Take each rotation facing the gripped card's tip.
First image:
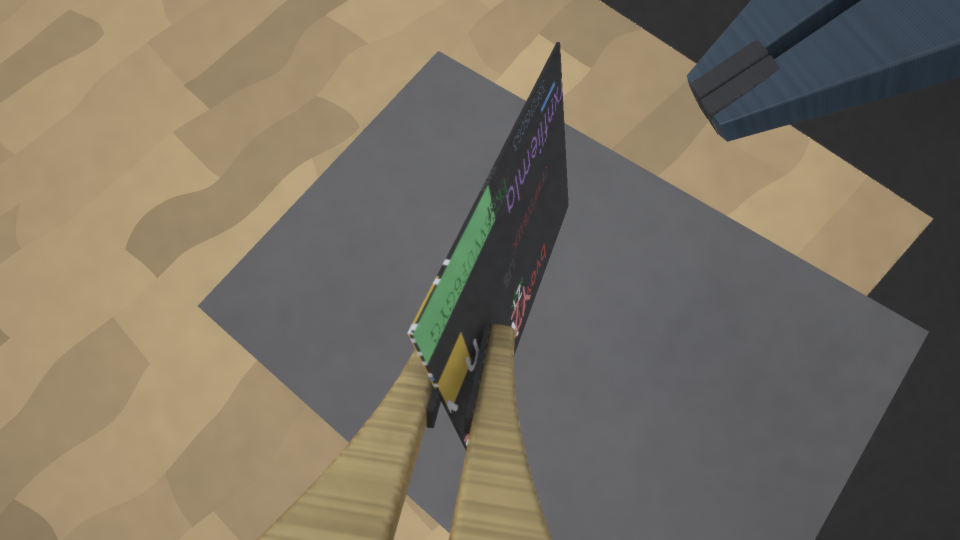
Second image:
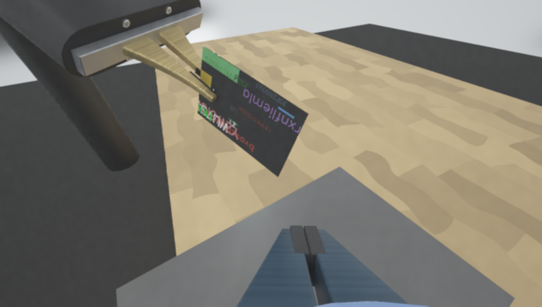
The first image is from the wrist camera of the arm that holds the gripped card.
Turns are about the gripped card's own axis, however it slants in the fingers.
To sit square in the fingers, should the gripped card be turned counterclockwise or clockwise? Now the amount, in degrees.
11° counterclockwise

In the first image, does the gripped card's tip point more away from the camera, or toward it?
Away

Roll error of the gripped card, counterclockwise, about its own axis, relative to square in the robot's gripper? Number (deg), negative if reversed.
-11
